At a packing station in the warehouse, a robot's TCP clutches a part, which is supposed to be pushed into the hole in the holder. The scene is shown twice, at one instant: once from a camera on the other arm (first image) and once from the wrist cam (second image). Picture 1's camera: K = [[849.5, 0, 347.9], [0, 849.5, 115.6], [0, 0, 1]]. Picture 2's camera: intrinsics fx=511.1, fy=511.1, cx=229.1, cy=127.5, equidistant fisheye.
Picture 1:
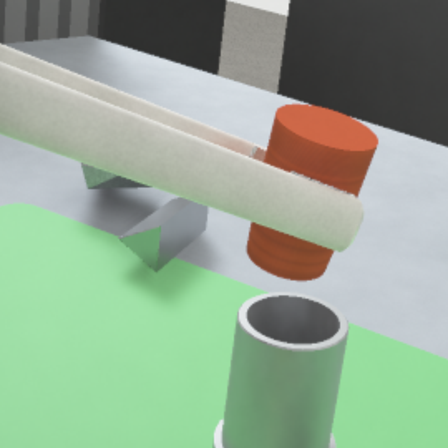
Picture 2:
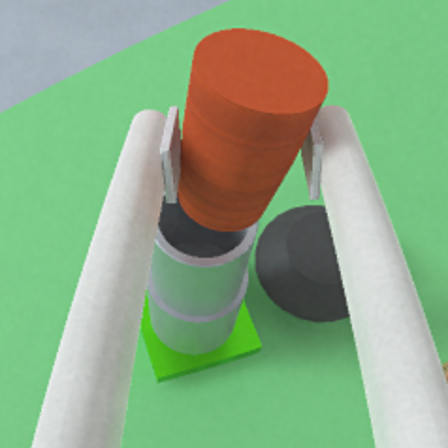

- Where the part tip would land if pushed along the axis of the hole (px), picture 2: x=215, y=235
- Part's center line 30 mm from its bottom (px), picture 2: x=253, y=94
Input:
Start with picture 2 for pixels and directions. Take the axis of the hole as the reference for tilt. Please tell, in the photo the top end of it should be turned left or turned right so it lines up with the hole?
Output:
left
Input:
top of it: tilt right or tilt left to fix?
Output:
left
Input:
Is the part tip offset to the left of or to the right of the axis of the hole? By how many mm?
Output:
Right, 3.8 mm
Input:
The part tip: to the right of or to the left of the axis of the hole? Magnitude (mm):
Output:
Right, 3.8 mm
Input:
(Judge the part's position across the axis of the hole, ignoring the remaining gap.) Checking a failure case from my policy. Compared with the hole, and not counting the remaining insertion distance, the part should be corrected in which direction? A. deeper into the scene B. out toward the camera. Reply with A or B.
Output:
A
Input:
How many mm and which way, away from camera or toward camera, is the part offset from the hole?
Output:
5.5 mm toward the camera.
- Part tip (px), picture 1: x=286, y=257
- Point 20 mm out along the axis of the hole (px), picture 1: x=303, y=249
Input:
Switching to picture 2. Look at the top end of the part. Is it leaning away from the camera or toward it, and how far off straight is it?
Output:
Away from the camera, 7 degrees
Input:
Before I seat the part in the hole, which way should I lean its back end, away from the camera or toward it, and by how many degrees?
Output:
Toward the camera, by 7 degrees.
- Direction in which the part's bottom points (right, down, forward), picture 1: [-0.29, 0.90, 0.32]
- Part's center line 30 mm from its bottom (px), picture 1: x=319, y=151
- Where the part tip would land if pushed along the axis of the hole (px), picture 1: x=276, y=326
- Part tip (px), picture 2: x=222, y=194
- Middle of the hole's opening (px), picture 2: x=203, y=216
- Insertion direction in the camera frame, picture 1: [-0.15, 0.95, 0.26]
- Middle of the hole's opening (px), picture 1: x=293, y=318
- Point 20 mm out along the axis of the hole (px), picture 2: x=208, y=172
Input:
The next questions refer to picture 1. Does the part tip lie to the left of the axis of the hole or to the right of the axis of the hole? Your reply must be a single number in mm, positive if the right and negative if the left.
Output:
-4.1
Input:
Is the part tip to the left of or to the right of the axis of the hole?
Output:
Left
